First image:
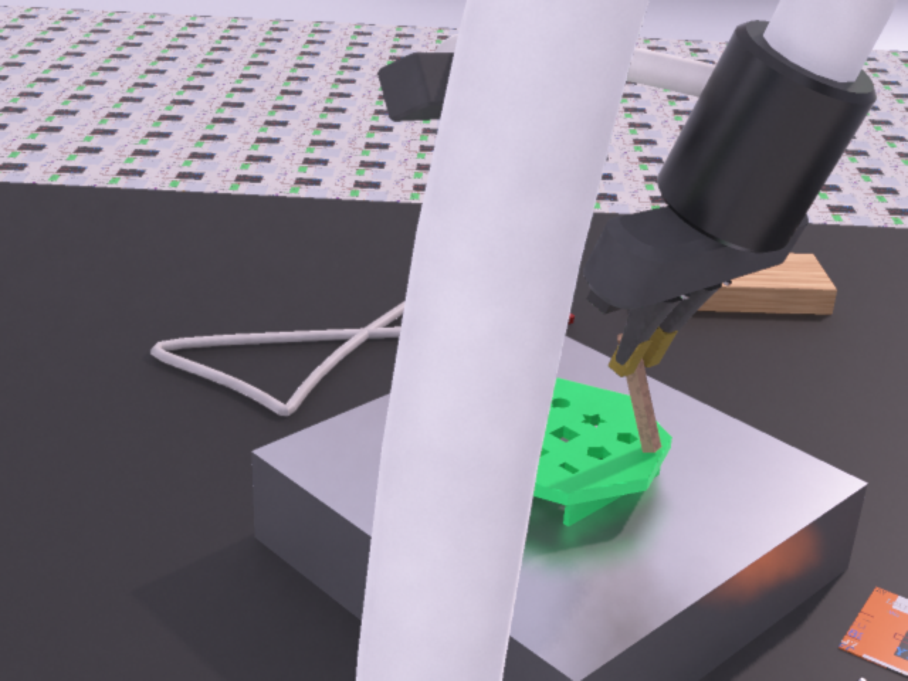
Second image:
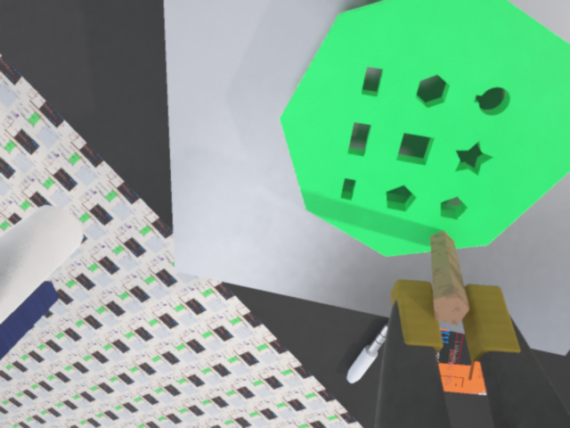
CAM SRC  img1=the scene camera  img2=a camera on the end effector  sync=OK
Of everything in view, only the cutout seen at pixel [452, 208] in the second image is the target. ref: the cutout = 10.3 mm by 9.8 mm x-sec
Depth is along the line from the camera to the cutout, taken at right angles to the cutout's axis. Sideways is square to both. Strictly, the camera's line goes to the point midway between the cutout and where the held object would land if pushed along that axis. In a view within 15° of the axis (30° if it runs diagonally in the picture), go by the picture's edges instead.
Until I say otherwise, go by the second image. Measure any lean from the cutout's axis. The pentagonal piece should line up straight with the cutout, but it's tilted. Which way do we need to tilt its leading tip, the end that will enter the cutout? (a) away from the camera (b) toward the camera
b

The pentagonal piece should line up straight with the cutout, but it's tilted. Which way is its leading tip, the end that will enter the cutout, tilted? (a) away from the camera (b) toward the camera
a

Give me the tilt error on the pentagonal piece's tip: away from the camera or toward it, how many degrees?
Away from the camera, 17°

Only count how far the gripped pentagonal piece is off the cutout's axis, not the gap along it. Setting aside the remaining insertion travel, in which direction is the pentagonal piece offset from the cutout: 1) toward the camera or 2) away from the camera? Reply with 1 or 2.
2

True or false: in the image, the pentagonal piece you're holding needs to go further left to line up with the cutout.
False

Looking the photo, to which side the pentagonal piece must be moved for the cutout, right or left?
Right

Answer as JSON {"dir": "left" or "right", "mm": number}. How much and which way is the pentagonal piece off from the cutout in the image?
{"dir": "left", "mm": 7.3}
